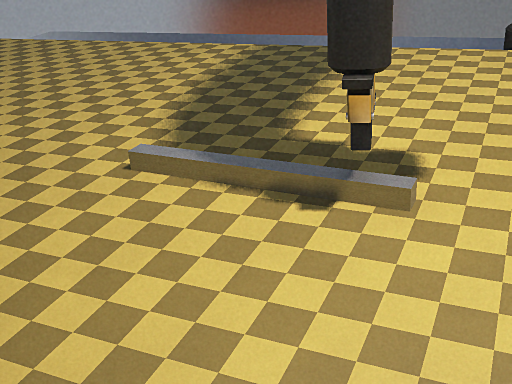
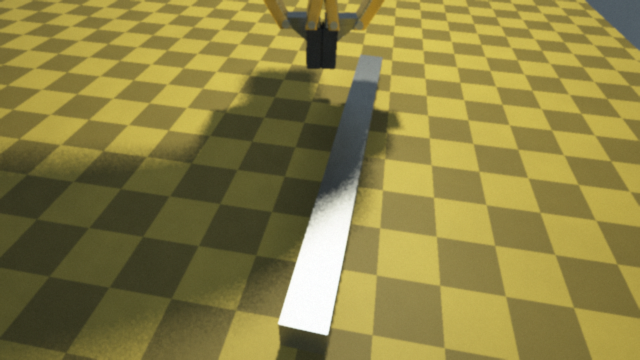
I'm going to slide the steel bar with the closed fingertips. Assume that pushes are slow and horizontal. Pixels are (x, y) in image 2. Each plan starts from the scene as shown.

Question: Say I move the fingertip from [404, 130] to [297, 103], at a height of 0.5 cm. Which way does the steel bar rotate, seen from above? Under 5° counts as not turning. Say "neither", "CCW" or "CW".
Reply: CCW

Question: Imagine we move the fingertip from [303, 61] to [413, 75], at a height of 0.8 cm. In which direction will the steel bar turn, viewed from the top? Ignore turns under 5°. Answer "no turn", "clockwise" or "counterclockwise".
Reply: clockwise

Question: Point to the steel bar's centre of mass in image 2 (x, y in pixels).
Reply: [349, 151]

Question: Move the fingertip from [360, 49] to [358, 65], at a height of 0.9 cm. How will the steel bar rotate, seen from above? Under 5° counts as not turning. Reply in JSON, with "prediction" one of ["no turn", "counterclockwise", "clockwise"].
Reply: {"prediction": "no turn"}
